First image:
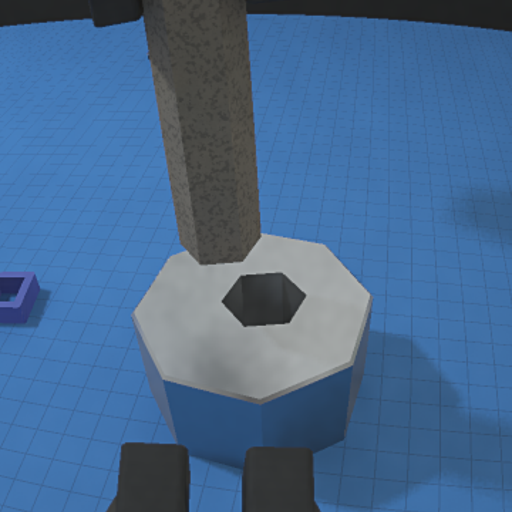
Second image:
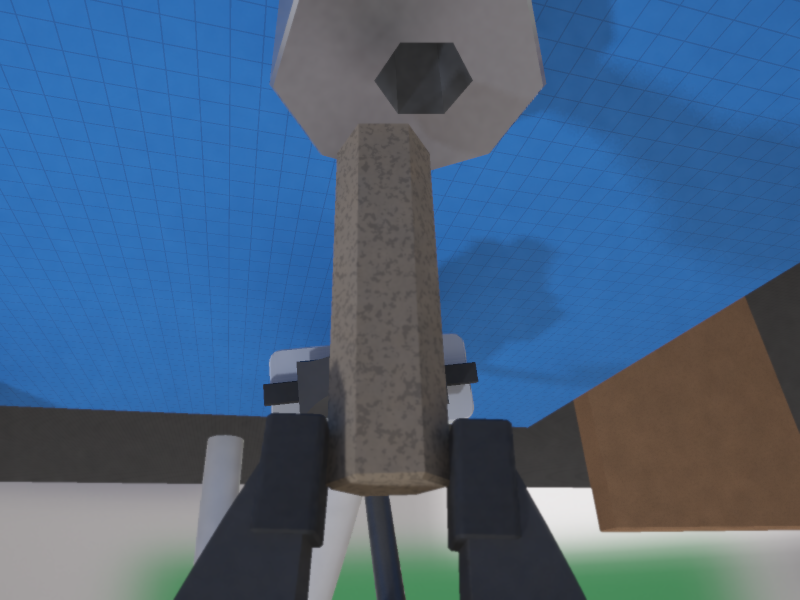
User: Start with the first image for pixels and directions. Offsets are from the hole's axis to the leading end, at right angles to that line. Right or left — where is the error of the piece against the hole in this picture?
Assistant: Left

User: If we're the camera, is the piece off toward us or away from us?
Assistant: toward us

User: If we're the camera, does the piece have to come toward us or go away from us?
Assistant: away from us
